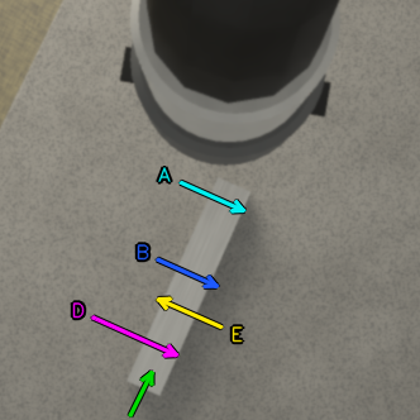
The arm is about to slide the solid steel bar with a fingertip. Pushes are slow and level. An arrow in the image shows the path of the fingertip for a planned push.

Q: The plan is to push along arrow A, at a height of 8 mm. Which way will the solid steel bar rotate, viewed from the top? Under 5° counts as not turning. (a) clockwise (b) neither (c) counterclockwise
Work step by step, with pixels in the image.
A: The push goes from (181, 182) to (243, 210).
In the image, it goes mostly right.
The center of mass is at (189, 285).
The push's line passes above the center of mass.
Pushing right, above the center of mass, turns it clockwise.
Answer: a
